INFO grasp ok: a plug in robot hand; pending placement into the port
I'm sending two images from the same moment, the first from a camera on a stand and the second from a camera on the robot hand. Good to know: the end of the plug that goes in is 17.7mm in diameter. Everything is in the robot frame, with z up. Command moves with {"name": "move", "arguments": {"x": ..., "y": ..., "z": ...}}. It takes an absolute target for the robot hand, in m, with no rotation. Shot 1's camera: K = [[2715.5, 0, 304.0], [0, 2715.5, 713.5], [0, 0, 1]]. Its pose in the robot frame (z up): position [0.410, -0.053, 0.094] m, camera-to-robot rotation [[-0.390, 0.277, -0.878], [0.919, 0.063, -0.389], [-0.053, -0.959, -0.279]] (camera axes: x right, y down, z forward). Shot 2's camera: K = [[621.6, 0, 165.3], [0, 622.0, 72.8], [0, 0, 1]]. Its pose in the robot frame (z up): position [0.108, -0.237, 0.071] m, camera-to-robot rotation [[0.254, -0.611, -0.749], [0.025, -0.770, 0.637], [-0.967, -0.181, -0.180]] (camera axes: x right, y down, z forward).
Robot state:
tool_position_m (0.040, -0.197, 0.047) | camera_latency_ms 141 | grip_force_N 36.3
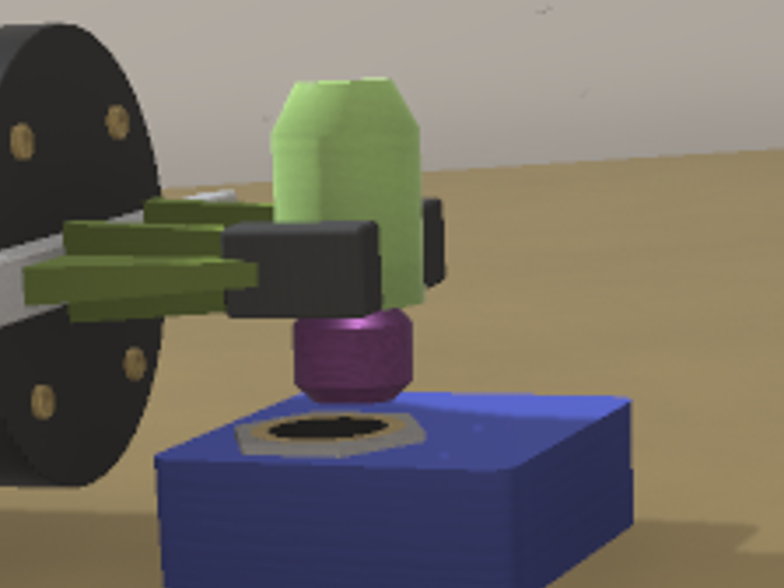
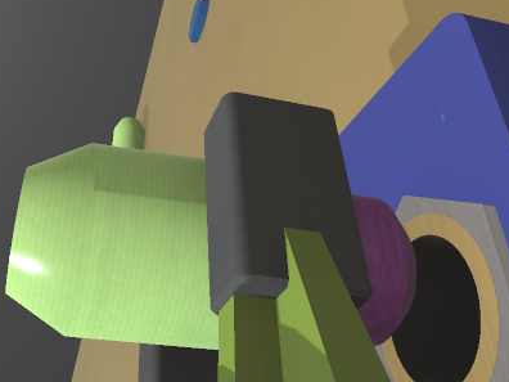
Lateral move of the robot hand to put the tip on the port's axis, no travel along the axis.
{"name": "move", "arguments": {"x": 0.040, "y": -0.201, "z": 0.047}}
